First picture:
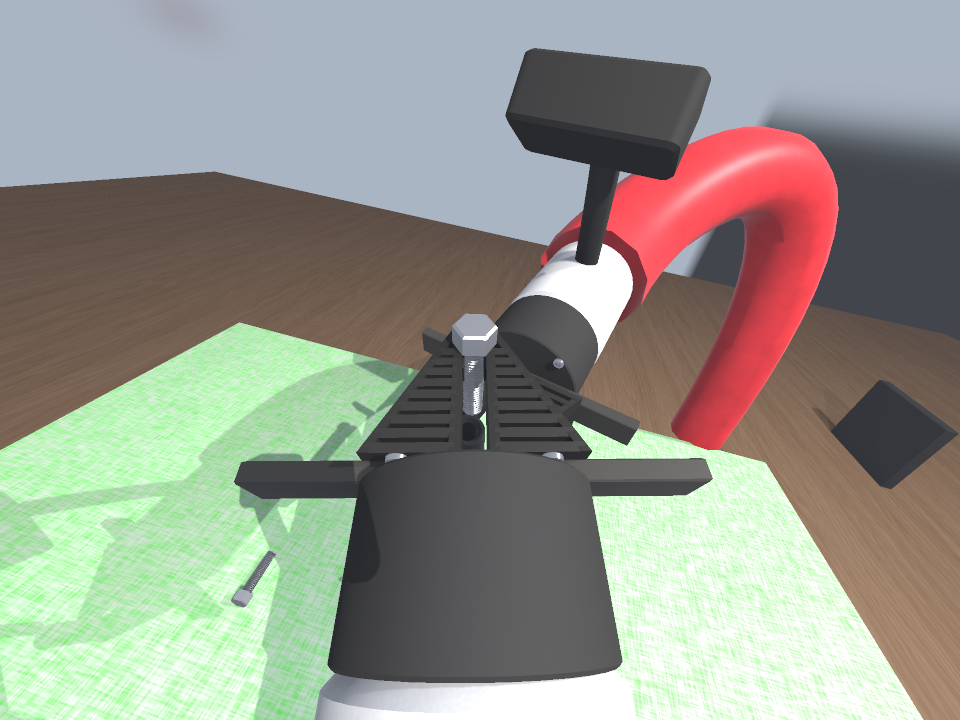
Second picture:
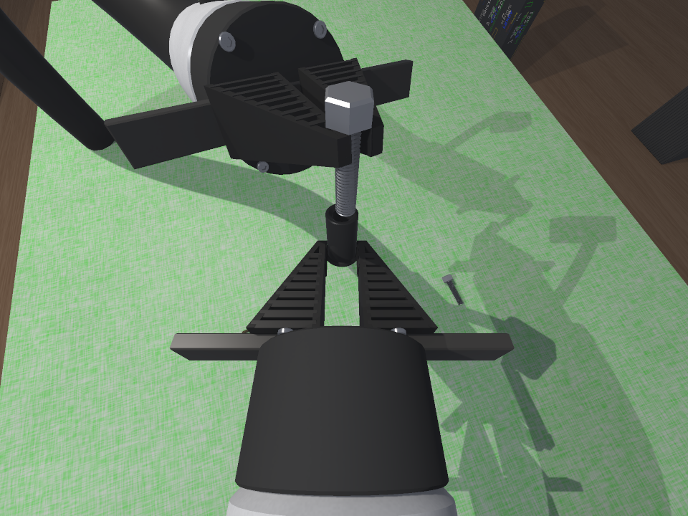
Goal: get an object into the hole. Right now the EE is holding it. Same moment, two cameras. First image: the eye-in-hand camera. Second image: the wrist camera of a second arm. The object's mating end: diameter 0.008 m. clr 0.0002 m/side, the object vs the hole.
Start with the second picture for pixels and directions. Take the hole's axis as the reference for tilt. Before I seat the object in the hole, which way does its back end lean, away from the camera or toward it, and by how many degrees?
Toward the camera, by 4 degrees.
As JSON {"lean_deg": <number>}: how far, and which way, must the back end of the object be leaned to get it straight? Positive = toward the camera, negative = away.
{"lean_deg": -4}
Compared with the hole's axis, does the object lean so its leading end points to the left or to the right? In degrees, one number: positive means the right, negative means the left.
-1
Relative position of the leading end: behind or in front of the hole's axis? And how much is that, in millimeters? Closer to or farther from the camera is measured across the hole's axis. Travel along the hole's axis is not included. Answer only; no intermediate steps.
6.0 mm in front
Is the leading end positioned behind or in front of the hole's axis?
In front
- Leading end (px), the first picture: x=472, y=407
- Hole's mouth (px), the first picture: x=467, y=429
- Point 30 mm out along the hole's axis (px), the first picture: x=465, y=383
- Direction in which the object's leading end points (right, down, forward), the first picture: [-0.03, 0.70, 0.71]
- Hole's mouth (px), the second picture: x=341, y=212
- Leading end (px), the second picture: x=345, y=209
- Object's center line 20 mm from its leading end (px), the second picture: x=347, y=165
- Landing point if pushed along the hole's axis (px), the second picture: x=345, y=222
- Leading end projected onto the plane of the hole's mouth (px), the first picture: x=472, y=417
